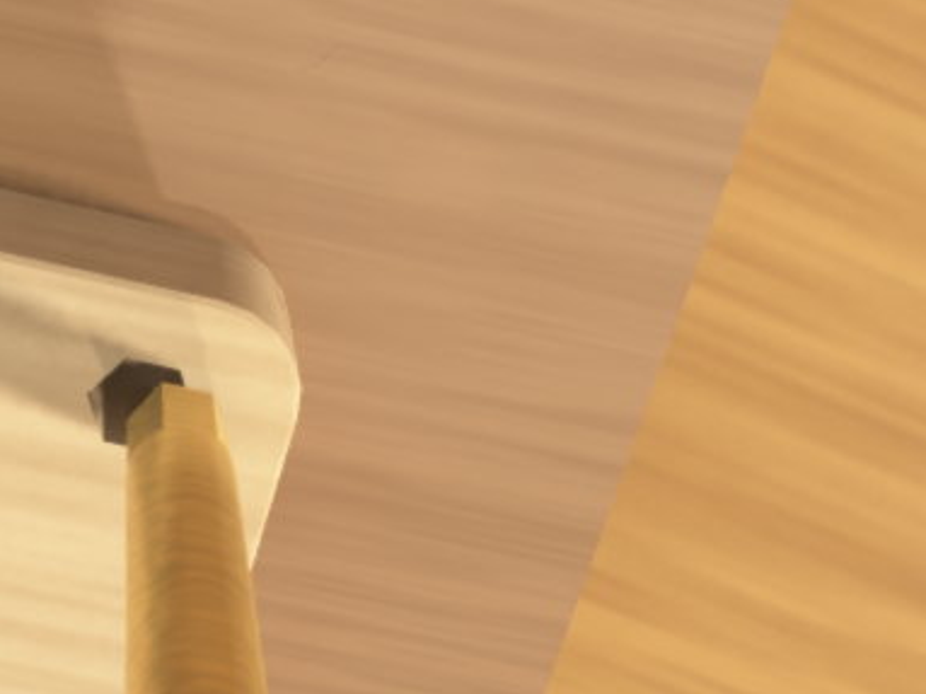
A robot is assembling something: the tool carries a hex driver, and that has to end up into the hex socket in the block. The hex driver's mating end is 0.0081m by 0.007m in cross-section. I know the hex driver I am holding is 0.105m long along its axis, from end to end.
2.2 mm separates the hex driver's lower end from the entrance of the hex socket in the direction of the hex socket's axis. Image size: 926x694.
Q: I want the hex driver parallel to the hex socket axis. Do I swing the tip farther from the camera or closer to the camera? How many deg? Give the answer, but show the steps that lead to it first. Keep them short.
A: If it were straight, the hex driver would be seen about 32° from end-on
It's seen about 21° from end-on
Its back end leans 32 - 21 = 11° closer to the camera, so its tip points farther from the camera
=> 11° closer
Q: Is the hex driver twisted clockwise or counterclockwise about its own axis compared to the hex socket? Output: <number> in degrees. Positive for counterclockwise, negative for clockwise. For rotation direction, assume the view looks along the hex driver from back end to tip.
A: 2
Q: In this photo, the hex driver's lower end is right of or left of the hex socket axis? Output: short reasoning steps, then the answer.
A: Tip at [177, 428], hex socket at [141, 405]
Gap along the axis ≈ 2.2 mm
Pushed straight in, it lands at [176, 412]
Its miss has a component of 35.0 px right
Scale that way ≈ 12.64 px/mm
Offset = 35.0 / 12.64 = 2.8 mm
=> Right
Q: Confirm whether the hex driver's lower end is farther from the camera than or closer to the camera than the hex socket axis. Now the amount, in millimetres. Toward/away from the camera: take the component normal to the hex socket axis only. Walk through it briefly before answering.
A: Tip at [177, 428], hex socket at [141, 405]
Gap along the axis ≈ 2.2 mm
Pushed straight in, it lands at [176, 412]
Its miss has a component of 8.0 px farther from the camera
Scale that way ≈ 11.24 px/mm
Offset = 8.0 / 11.24 = 0.7 mm
=> 0.7 mm farther
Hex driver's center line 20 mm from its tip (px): [185, 538]
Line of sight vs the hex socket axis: 31°
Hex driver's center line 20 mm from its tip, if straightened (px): [186, 591]
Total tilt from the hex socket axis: 11°
